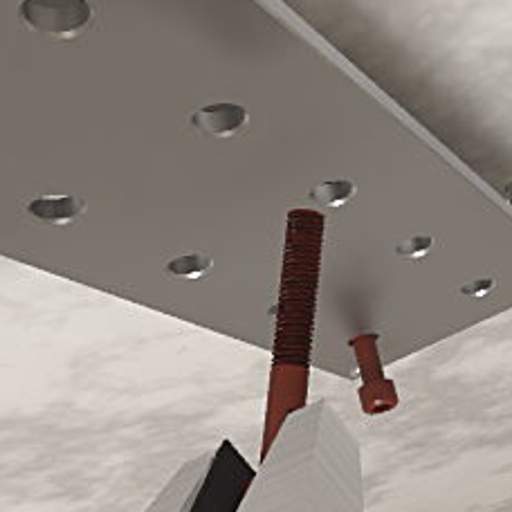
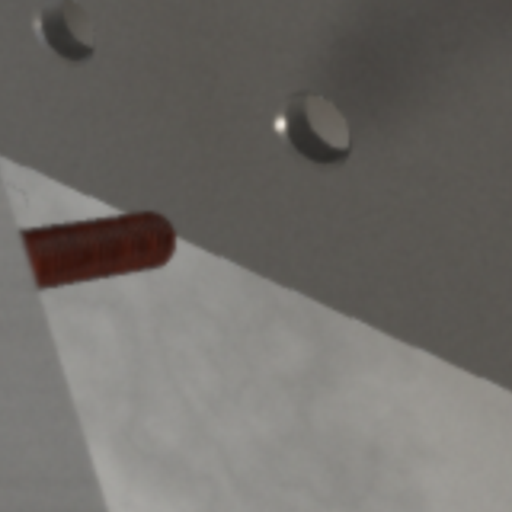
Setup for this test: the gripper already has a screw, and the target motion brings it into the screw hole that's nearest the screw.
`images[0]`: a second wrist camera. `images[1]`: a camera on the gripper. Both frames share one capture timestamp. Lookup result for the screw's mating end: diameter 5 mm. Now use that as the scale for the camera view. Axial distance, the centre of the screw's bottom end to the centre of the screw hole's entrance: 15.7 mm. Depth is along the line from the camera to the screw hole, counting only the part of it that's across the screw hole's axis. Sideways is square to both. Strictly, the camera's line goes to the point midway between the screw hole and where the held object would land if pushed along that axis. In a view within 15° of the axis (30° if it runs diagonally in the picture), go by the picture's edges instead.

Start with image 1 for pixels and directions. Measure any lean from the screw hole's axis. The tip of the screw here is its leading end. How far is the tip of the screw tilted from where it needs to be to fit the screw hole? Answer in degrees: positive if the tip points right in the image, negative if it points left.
+18.6°

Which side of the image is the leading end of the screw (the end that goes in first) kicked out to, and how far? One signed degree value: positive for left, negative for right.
-18.6°

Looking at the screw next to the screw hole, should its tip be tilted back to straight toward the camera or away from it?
Its tip should be tilted back away from the camera.

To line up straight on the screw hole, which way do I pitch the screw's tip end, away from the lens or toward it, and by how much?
Away from the lens, 10.4°

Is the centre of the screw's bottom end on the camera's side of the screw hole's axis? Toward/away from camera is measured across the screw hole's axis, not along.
No
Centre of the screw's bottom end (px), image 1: (306, 214)
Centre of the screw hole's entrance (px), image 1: (220, 121)
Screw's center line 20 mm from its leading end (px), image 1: (290, 363)
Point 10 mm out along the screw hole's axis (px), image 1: (234, 183)
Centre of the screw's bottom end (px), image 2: (153, 239)
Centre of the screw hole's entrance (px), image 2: (313, 131)
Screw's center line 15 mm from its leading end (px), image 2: (53, 255)
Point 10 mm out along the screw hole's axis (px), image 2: (249, 176)
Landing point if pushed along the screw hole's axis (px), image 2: (254, 168)
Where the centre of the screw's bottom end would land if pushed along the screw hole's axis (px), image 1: (281, 118)

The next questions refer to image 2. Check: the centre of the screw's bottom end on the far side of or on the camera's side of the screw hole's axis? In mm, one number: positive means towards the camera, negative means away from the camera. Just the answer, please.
-8

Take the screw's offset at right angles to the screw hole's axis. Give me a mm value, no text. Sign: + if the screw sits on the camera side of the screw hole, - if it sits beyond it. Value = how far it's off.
-8
